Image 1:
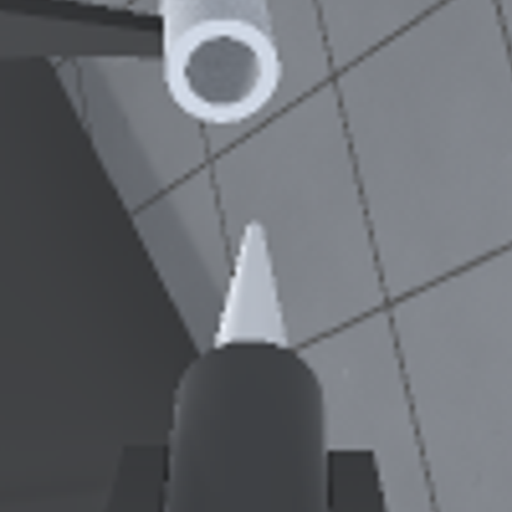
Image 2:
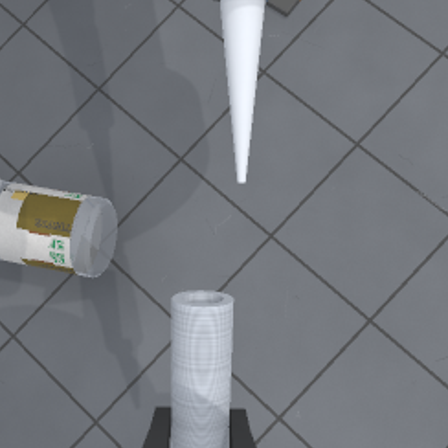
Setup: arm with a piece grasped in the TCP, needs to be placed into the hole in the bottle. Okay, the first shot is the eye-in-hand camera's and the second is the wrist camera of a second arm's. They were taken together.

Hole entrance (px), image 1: (222, 71)
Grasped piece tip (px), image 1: (254, 229)
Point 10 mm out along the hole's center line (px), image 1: (227, 106)
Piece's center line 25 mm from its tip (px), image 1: (251, 345)
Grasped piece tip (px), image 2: (241, 181)
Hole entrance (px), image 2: (202, 298)
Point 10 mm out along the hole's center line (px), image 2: (203, 253)
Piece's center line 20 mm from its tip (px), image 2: (242, 80)
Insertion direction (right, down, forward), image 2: [-0.02, 0.95, 0.30]
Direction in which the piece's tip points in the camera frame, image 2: [0.02, 0.92, 0.39]
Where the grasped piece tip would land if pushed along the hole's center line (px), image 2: (237, 295)
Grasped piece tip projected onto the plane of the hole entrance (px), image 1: (239, 130)
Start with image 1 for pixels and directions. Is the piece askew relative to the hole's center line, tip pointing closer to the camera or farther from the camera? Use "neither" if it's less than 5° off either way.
neither
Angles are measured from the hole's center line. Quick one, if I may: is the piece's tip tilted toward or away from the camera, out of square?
Away
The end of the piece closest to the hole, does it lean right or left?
It leans right.
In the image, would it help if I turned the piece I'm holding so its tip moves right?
No
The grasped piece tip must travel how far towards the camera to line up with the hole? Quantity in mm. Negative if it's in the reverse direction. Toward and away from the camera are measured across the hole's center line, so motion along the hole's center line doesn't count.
8
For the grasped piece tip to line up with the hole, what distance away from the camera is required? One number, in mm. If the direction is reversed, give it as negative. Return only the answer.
-8
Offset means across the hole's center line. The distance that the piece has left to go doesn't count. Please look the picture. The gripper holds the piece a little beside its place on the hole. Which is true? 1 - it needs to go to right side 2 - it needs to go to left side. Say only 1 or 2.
2
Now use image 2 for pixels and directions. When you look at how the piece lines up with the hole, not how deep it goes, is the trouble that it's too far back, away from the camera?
Yes
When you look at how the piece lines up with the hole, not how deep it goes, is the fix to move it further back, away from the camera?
No
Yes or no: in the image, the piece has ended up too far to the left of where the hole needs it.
No
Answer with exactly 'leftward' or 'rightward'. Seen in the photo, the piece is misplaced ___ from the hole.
rightward
